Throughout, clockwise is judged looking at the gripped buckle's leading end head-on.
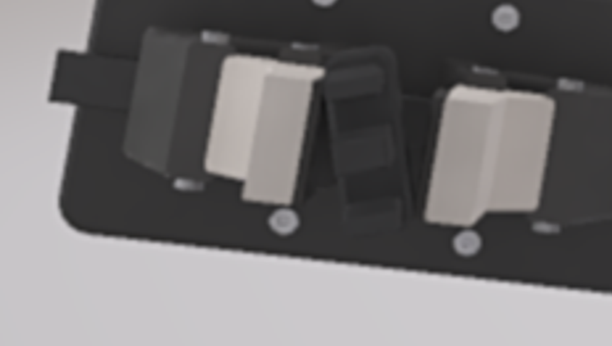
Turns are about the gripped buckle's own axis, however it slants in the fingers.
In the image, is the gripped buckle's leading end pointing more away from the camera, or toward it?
Toward

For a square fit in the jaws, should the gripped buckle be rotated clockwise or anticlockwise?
Clockwise
